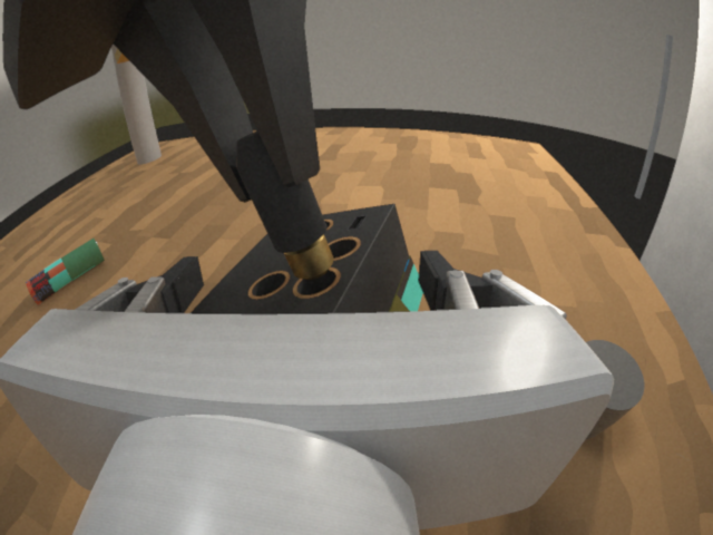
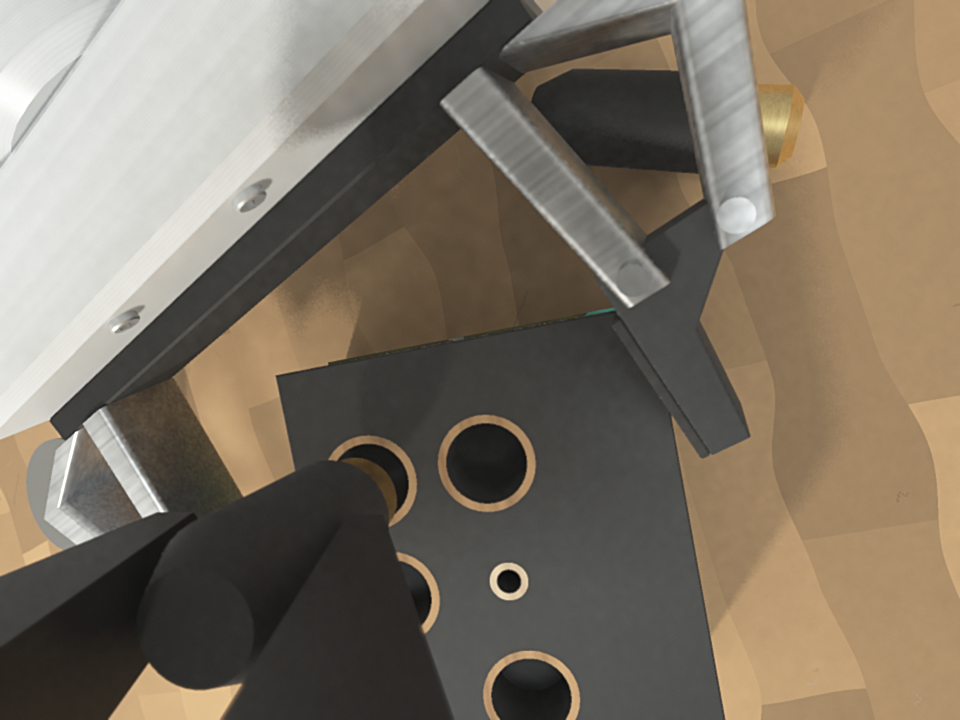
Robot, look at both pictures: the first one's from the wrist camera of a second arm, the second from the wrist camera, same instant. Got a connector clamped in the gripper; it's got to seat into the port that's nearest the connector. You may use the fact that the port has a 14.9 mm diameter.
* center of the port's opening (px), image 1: [316, 282]
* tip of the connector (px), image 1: [315, 270]
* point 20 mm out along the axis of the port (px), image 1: [294, 232]
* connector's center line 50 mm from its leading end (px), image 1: [256, 133]
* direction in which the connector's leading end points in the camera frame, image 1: [0.30, 0.79, 0.53]
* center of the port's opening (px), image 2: [369, 483]
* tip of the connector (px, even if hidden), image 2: [359, 496]
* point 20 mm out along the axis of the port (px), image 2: [333, 517]
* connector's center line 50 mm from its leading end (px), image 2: [196, 627]
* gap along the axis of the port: 4.1 mm
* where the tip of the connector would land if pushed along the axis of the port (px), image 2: [366, 490]
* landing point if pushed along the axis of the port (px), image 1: [319, 280]
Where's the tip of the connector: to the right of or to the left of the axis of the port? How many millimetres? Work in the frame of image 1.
right, 1.4 mm
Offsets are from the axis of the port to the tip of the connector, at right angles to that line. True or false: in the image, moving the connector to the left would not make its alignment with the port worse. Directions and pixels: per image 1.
True
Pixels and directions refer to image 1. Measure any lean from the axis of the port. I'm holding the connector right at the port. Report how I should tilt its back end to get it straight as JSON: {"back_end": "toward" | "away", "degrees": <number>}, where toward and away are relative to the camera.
{"back_end": "away", "degrees": 2}
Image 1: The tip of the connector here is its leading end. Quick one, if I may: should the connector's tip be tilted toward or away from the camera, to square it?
Toward
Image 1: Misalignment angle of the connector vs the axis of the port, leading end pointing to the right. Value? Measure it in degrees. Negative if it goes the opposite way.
+1
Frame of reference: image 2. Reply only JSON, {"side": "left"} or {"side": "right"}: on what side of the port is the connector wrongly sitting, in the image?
{"side": "left"}
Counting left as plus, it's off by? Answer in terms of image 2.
0.6 mm
